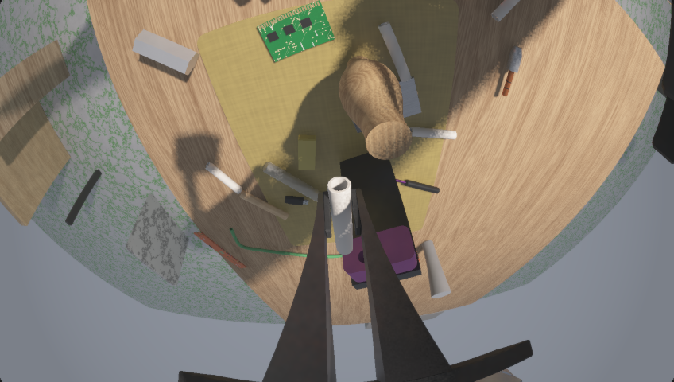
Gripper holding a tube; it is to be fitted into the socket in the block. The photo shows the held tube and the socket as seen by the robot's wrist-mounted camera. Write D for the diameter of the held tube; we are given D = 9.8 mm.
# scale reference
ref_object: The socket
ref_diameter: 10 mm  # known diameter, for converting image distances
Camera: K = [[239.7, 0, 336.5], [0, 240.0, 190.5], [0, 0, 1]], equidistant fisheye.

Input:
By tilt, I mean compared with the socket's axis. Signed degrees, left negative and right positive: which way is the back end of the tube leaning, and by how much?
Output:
+17.5°
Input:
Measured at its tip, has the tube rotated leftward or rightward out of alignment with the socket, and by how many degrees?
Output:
Leftward, 17.5°
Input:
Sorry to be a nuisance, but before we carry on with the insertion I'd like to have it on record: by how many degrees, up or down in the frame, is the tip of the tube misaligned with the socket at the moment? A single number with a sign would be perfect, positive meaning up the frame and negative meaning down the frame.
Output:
-1.7°
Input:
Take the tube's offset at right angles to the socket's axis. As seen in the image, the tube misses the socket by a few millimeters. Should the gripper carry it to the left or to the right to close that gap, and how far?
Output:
To the right, 5.0 mm
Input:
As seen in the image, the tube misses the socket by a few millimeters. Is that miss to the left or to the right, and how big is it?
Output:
To the left, 5.0 mm
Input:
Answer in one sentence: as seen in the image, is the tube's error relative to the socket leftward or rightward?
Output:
Its error is leftward.
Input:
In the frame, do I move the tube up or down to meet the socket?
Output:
up
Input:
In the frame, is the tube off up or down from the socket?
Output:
down
